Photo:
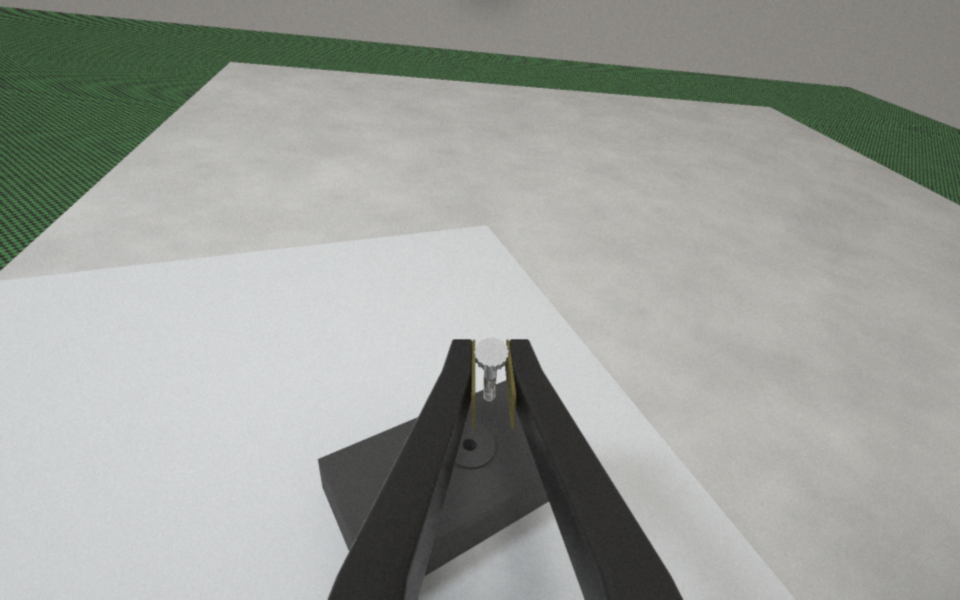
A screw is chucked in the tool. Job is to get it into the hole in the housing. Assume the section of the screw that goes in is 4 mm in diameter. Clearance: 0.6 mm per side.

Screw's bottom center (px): (489, 395)
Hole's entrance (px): (469, 444)
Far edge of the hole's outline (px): (471, 438)
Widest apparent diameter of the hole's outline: 14 px
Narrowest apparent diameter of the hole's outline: 12 px
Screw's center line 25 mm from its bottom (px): (491, 355)
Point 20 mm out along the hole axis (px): (475, 408)
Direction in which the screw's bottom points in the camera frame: [0.00, 0.61, 0.80]
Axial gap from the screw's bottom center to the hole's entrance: 28.5 mm
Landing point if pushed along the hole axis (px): (479, 447)
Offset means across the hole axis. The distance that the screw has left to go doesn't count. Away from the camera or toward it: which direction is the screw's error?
Toward the camera.
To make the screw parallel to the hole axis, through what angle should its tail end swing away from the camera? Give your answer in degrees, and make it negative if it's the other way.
15
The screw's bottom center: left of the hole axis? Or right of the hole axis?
Right
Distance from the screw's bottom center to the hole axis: 3.6 mm
